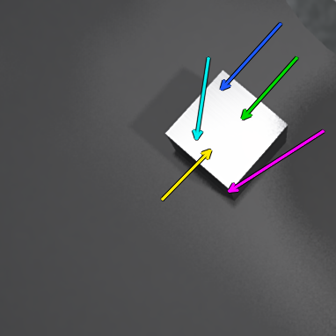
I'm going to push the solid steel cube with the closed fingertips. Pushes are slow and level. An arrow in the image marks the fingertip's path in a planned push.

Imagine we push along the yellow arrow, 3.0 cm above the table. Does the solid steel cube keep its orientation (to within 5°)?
Yes
